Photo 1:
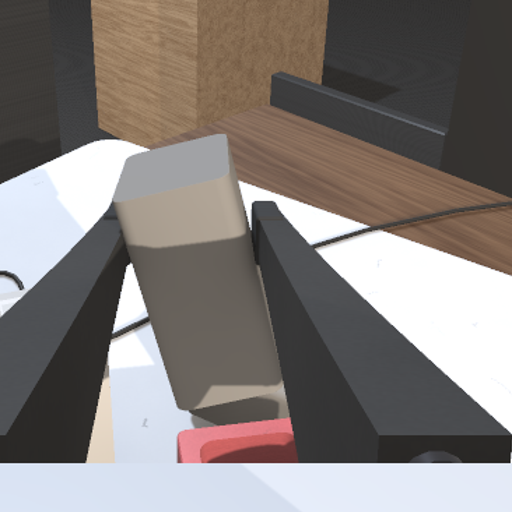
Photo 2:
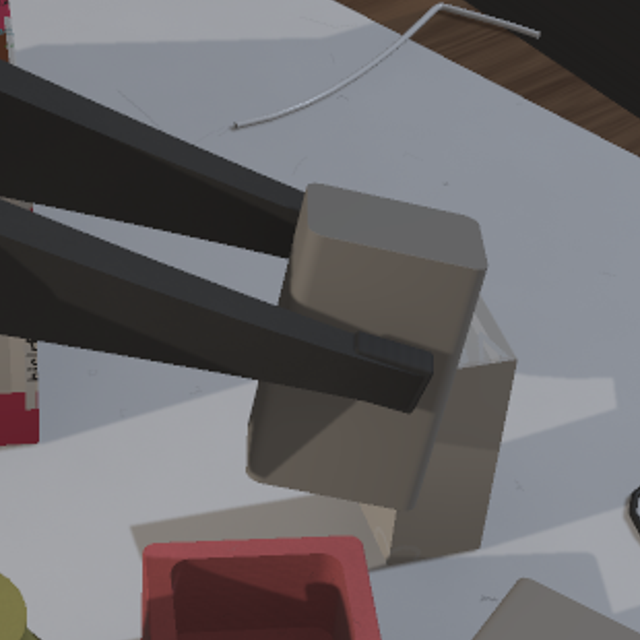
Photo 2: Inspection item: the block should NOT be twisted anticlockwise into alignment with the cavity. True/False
False

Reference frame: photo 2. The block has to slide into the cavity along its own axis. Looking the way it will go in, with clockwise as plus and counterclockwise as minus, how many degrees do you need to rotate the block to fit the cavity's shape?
-9°

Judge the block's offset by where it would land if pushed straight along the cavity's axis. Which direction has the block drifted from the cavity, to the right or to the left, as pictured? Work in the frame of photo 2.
It has drifted to the right.

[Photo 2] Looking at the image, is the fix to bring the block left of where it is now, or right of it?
The fix is to bring it left.

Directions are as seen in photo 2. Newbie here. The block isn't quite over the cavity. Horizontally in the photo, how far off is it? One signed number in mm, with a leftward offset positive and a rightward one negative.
-10.4 mm

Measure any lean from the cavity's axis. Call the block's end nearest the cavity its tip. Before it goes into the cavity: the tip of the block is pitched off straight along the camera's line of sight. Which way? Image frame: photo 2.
Toward the lens

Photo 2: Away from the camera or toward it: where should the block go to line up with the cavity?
Toward it

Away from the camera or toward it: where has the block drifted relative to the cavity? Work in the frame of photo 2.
Away from it

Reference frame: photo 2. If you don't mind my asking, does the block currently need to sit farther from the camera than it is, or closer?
closer

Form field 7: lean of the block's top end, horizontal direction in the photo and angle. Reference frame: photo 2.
Right, 8°

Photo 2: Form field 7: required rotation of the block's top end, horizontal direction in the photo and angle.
Left, 8°
